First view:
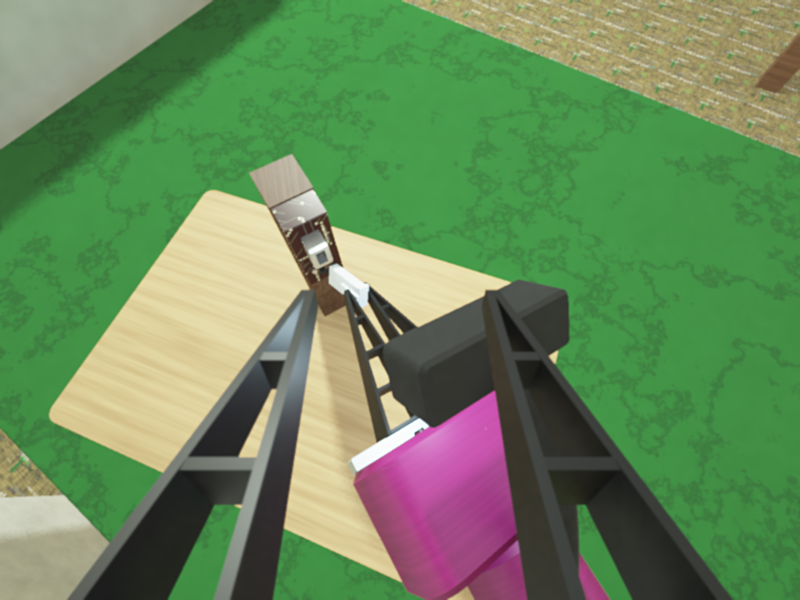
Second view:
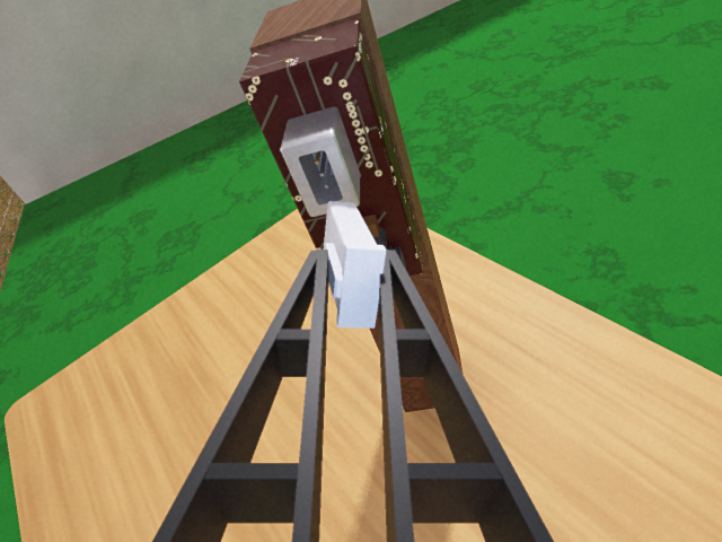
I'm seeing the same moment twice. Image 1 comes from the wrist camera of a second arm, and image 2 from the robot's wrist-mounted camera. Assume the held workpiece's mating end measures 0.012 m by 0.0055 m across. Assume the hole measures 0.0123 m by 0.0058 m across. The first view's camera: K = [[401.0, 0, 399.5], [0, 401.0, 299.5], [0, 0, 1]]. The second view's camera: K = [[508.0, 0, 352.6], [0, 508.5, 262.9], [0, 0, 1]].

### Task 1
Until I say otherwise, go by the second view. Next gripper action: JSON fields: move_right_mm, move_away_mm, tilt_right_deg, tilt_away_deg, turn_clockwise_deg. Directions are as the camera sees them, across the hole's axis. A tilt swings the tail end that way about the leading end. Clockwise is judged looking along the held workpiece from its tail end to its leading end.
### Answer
{"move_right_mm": -4.5, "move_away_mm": -6.8, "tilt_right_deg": -8, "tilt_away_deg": 19, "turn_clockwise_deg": -25}
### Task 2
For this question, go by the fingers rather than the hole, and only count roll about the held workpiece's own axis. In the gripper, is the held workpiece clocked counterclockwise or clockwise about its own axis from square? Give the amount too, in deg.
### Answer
6.6° clockwise
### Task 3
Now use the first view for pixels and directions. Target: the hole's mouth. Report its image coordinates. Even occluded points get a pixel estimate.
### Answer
(322, 257)
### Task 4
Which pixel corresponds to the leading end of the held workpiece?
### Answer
(332, 273)
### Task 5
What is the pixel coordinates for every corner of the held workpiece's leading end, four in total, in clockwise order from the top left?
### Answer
(329, 266), (337, 263), (336, 280), (328, 283)
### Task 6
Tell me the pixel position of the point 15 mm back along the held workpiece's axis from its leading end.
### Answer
(348, 286)
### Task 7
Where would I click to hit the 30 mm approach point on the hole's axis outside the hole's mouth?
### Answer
(346, 298)
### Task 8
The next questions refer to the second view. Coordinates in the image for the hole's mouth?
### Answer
(321, 178)
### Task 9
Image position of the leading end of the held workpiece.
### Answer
(338, 229)
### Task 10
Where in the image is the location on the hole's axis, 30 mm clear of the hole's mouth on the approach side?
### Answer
(308, 279)
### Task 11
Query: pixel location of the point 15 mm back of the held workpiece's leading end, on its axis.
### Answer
(349, 258)
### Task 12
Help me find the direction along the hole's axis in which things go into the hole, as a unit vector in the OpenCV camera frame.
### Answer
[0.02, -0.67, 0.75]
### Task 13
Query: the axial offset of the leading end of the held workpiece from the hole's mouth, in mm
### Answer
8
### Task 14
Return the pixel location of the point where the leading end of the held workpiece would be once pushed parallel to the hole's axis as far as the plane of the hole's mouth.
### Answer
(340, 207)
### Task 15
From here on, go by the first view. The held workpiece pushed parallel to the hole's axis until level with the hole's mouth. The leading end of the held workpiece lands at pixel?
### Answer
(326, 263)
